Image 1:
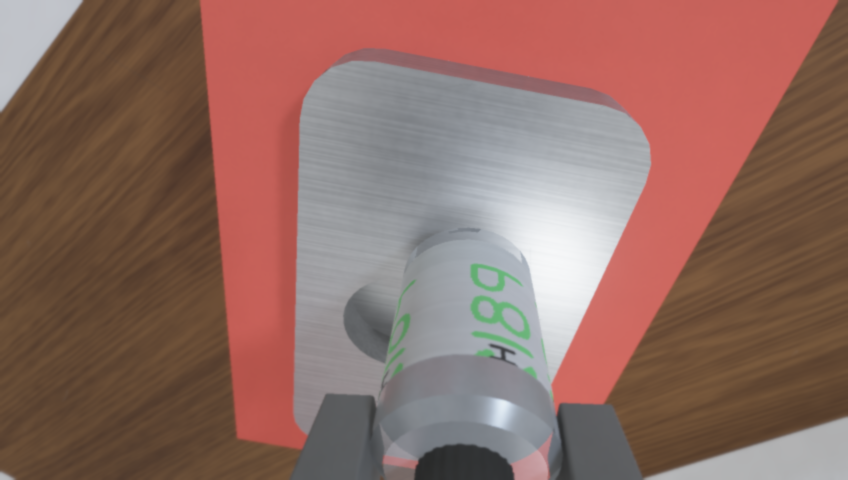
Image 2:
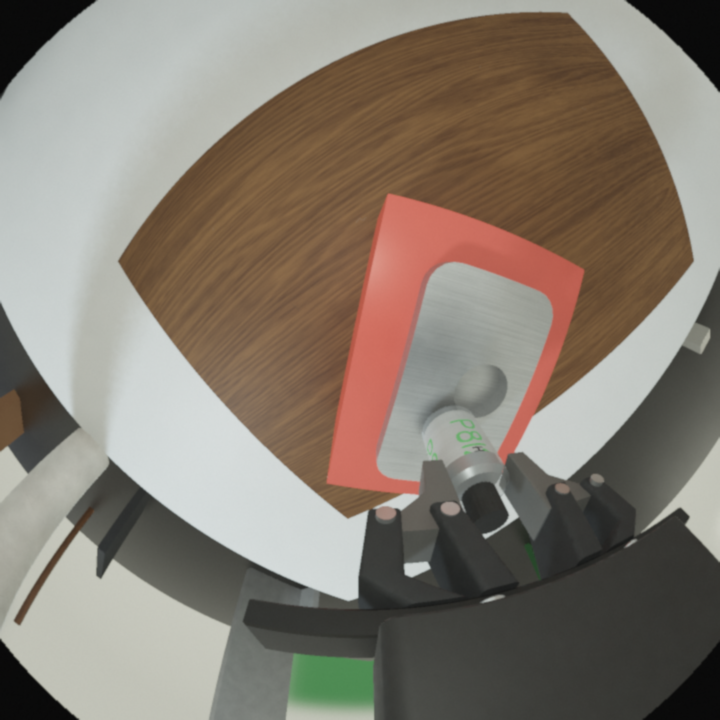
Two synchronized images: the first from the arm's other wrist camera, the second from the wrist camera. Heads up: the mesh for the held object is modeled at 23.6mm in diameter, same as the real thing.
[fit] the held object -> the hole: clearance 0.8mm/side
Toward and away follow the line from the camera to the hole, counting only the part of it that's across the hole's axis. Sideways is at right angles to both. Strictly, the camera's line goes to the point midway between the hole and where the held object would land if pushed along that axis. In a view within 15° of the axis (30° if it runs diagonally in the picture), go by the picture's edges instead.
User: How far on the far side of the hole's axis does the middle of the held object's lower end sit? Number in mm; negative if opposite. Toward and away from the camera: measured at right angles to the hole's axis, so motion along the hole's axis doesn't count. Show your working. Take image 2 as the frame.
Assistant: Image 2: leading end at (448, 427), hole at (481, 392)
Image 1: leading end at (466, 275), hole at (401, 325)
Let g be the gap along the axis, d the offset away from image 2's camera, and s the offset to the right in image 2
s ≈ -20.1 mm
In image 2 it looks 2.1 mm out along the axis: 0.59 g + 0.8 d + 0.11 s = 2.1
In image 1 it looks -11.2 mm out along the axis: 0.69 g - 0.48 d + 0.54 s = -11.2
Solving: g = 2.1 mm, d = 3.8 mm
=> 3.8
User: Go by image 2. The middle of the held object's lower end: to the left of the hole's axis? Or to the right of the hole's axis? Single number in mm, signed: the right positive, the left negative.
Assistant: -20.1
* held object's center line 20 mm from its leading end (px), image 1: (465, 353)
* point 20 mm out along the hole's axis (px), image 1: (388, 402)
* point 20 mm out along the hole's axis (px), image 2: (501, 416)
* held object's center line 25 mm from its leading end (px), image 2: (465, 465)
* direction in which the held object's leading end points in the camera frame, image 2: [0.00, -0.37, 0.93]
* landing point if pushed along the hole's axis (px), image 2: (446, 424)
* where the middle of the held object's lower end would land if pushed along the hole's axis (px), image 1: (466, 268)
